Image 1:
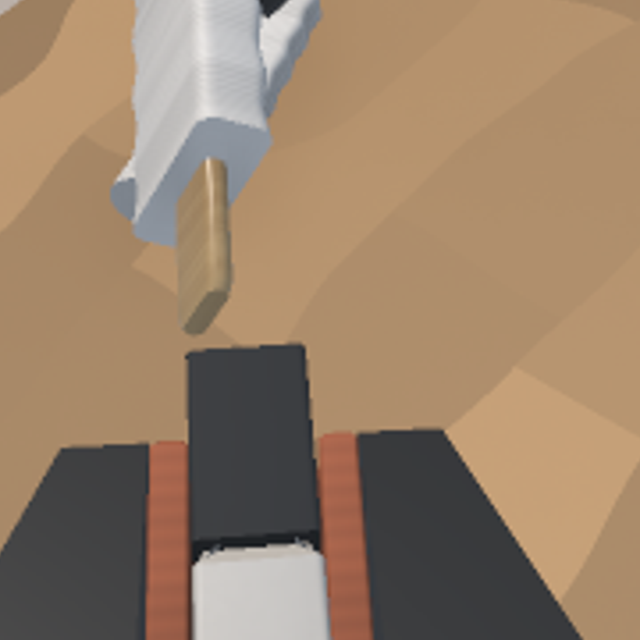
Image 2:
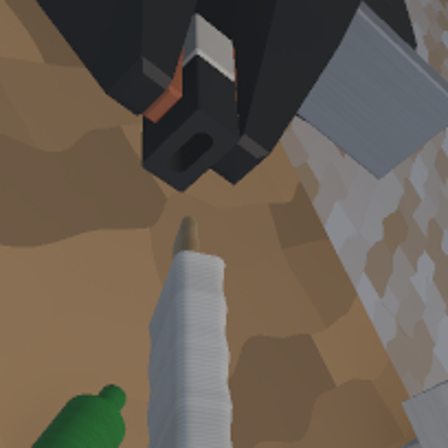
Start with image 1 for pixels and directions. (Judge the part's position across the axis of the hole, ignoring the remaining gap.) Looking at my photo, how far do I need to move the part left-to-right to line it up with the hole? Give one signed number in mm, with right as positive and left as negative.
+2.4 mm

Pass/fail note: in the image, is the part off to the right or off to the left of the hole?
Off to the left

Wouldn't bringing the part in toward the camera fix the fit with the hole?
Yes

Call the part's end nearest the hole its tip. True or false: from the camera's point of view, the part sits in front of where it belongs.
False
